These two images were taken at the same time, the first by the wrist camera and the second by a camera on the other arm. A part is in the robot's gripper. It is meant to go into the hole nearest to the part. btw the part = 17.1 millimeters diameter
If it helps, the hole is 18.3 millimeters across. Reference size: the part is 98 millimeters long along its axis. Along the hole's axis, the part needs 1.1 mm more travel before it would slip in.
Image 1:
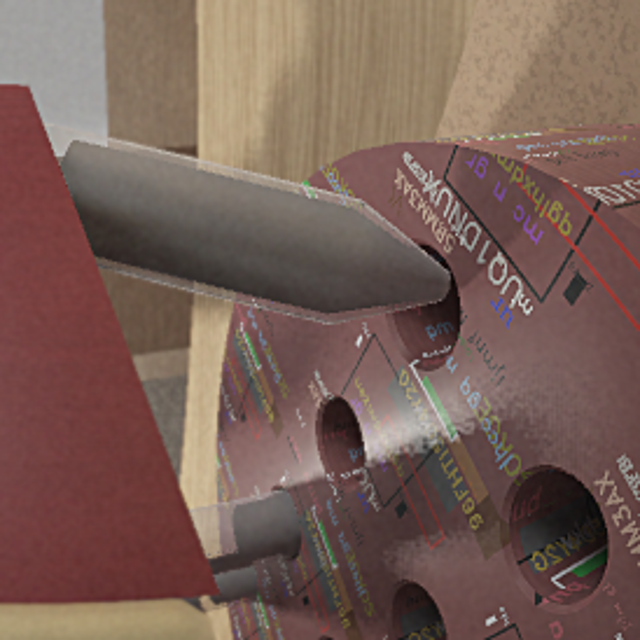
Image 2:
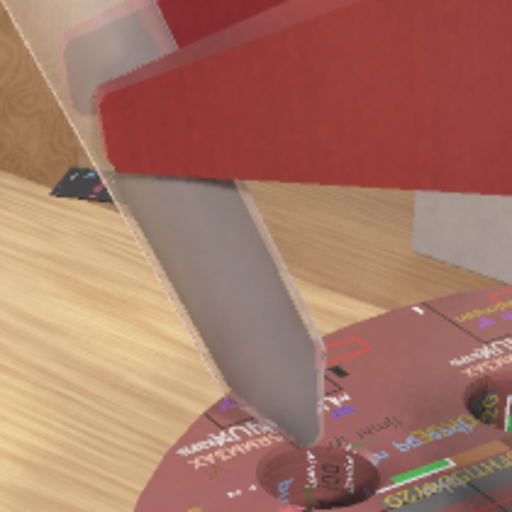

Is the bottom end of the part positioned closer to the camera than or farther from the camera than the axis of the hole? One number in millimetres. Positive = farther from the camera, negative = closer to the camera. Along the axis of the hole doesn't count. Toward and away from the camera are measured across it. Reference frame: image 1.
-8.1
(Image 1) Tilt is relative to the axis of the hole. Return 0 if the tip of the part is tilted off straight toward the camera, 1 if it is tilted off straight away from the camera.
0
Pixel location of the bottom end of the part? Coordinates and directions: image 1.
(443,285)
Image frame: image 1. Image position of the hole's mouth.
(419,305)
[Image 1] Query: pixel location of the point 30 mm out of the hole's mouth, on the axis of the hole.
(238,341)
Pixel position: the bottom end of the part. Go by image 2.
(310,438)
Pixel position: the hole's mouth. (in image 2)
(321,472)
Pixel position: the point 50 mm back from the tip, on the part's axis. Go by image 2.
(176,184)
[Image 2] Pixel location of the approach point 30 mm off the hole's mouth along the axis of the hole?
(327,296)
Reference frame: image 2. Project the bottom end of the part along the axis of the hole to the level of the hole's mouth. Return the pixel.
(310,444)
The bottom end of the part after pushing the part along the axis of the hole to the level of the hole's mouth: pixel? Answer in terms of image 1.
(448,284)
